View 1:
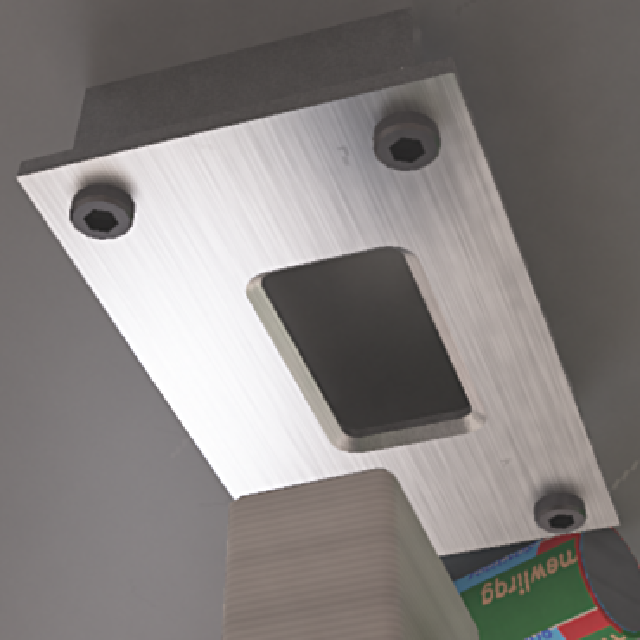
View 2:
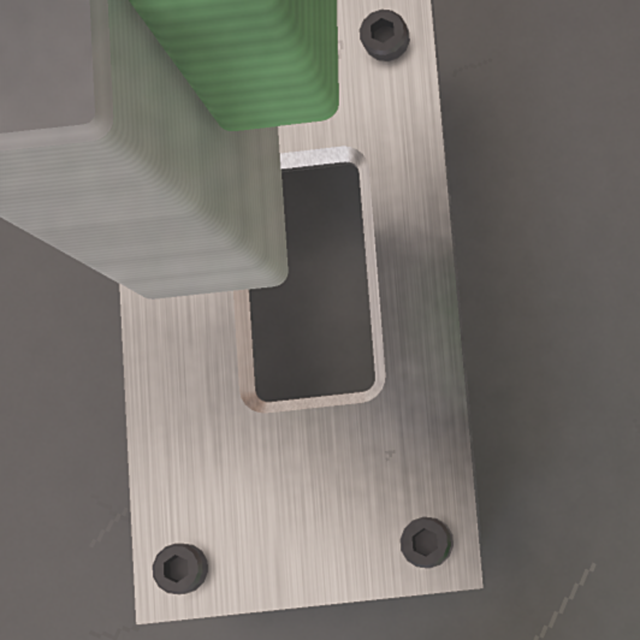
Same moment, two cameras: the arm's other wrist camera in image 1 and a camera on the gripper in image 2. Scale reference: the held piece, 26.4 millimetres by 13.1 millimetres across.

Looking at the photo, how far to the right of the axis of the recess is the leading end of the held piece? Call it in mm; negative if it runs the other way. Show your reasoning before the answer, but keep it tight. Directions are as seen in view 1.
Leading end at (360, 565), recess at (371, 357)
Gap along the axis ≈ 23.0 mm
Pushed straight in, it lands at (357, 329)
Its miss has a component of 14.0 px to the left
Scale that way ≈ 10.59 px/mm
Offset = 14.0 / 10.59 = 1.3 mm
So: -1.3
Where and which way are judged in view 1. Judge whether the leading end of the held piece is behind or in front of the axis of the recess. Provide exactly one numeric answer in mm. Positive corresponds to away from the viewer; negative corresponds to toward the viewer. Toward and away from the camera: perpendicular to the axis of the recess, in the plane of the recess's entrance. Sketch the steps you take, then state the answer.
View 1: leading end at (360, 565), recess at (371, 357)
View 2: leading end at (208, 150), recess at (304, 277)
Let g be the gap along the axis, d the offset away from view 1's camera, and s the offset to the right in view 1
s ≈ -1.3 mm
In view 1 it looks 15.9 mm out along the axis: 0.8 g + 0.59 d = 15.9
In view 2 it looks -3.0 mm across the axis (down is positive): 0.87 d - 0.5 s = -3.0
Solving: g = 23.0 mm, d = -4.2 mm
So: -4.2
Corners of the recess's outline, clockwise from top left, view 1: (255, 284), (400, 253), (476, 423), (347, 448)
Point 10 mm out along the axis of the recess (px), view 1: (373, 450)
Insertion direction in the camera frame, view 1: [0.00, -0.61, 0.79]
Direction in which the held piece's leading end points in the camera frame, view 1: [-0.01, -0.61, 0.79]
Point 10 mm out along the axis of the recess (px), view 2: (269, 247)
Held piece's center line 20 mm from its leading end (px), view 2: (76, 18)
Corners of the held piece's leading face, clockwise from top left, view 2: (135, 24), (265, 10), (283, 280), (150, 294)
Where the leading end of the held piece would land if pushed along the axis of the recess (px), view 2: (301, 239)
